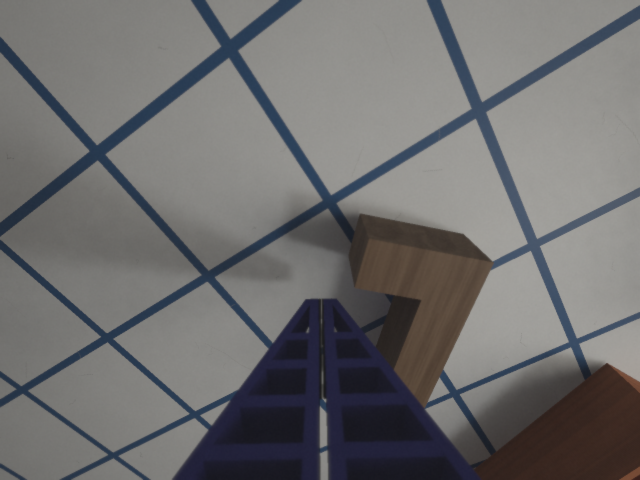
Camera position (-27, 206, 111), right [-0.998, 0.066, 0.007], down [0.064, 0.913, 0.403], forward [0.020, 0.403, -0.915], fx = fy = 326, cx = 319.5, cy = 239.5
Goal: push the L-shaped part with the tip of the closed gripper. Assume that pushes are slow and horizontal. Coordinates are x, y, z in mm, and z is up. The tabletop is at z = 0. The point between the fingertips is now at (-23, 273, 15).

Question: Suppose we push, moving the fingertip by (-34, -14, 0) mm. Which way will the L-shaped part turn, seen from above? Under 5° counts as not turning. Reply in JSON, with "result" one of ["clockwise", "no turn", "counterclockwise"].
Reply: {"result": "clockwise"}

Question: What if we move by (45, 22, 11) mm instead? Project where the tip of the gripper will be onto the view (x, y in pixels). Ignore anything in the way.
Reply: (196, 383)

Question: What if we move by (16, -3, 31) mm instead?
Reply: (260, 371)

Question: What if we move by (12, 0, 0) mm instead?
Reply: (287, 308)

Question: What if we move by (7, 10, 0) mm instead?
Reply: (303, 330)

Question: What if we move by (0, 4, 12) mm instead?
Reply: (322, 338)
